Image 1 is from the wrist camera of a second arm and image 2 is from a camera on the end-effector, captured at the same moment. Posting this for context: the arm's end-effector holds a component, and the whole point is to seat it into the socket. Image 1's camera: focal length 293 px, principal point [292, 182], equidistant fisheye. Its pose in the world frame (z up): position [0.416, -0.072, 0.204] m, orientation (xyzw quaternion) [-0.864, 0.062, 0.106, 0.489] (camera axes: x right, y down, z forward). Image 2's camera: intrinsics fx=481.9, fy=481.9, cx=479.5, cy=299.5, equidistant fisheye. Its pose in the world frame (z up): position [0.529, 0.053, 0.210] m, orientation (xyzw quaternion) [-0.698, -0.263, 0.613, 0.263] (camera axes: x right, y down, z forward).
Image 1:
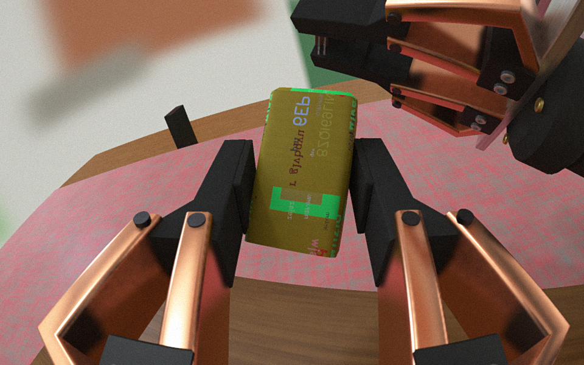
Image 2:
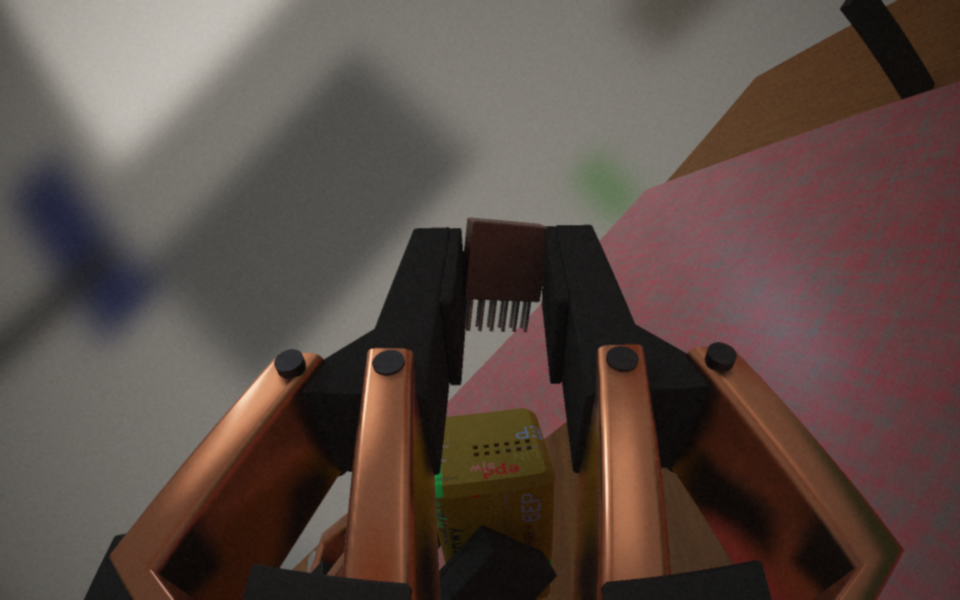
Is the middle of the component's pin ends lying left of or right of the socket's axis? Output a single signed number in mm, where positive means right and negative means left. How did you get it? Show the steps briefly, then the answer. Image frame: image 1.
Tip at [321, 44], socket at [324, 107]
Gap along the axis ≈ 29.6 mm
Pushed straight in, it lands at [312, 107]
Its miss has a component of 12.6 px left
Scale that way ≈ 2.6 px/mm
Offset = 12.6 / 2.6 = 4.8 mm
Answer: -4.8
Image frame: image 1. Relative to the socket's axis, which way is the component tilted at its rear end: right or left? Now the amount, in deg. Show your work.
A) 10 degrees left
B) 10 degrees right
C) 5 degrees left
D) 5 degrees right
Tip at [321, 44]
10 mm back along its center line: [322, 29]
If it were straight, that would be at [324, 26]
The difference has a component of 1.9 px left
At about 2.28 px/mm, that's 1.9 / 2.28 = 0.8 mm
Its rear end leans asin(0.8 / 10) = 5° that way, so its tip points right
Answer: C
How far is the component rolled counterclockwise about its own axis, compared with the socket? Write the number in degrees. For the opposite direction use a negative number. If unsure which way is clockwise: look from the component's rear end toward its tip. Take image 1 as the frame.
8
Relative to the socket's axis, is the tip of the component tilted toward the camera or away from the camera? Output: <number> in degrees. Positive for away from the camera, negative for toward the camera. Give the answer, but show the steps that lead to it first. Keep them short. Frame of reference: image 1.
Tip at [321, 44]
10 mm back along its center line: [322, 29]
If it were straight, that would be at [324, 26]
The difference has a component of 2.8 px away from the camera
At about 1.29 px/mm, that's 2.8 / 1.29 = 2.2 mm
Its rear end leans asin(2.2 / 10) = 13° that way, so its tip points toward the camera
Answer: -13
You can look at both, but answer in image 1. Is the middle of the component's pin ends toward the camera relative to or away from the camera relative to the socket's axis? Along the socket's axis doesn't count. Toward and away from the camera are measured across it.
Away
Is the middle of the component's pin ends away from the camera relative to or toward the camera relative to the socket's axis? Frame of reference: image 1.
Away
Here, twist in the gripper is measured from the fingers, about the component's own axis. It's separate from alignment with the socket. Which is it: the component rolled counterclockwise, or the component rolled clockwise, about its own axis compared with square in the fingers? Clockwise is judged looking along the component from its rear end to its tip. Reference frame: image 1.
Counterclockwise
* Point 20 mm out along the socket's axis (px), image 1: [331, 63]
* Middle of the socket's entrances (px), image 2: [502, 447]
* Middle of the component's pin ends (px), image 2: [495, 329]
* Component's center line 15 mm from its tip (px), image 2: [503, 261]
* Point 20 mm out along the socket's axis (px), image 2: [497, 378]
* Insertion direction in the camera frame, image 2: [0.08, 0.91, 0.40]
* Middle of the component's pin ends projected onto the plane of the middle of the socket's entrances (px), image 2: [502, 434]
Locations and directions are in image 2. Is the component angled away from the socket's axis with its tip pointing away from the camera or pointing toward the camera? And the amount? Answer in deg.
8 degrees toward
